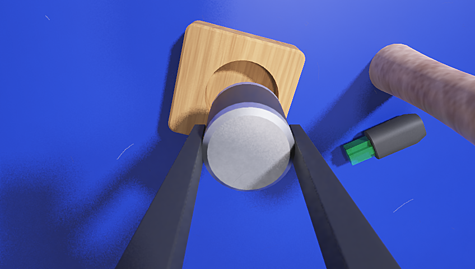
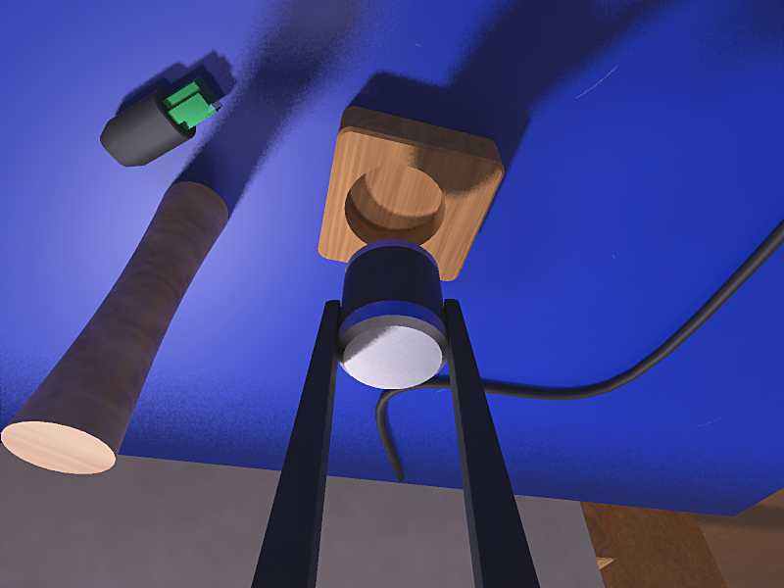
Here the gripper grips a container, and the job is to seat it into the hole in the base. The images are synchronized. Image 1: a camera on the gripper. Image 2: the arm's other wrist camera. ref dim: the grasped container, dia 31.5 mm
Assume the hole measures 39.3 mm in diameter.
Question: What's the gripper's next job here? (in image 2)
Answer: It's lined up and straight, so guide it straight in.
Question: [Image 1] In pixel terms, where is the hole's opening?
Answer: (241, 97)
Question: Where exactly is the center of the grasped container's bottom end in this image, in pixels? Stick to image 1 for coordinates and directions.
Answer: (245, 116)
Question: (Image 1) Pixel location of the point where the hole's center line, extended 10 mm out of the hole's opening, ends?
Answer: (242, 103)
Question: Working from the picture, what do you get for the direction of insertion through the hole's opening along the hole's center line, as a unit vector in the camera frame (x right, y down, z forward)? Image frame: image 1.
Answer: [-0.01, -0.39, 0.92]
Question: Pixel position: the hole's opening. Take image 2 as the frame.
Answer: (394, 211)
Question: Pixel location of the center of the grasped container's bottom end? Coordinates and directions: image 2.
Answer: (391, 273)
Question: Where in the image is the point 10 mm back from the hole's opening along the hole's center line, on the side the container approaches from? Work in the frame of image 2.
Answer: (395, 225)
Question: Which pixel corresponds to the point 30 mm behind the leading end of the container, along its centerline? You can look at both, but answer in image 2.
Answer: (392, 340)
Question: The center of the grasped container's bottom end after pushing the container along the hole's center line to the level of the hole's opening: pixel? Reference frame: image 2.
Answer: (392, 215)
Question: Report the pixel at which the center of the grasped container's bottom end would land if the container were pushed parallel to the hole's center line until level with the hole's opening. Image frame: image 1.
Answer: (243, 93)
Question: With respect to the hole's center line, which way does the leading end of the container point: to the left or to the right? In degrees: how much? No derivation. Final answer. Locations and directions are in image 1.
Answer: 0°
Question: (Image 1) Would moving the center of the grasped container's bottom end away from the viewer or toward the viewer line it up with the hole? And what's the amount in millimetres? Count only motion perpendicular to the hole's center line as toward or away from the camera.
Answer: away, 1.9 mm
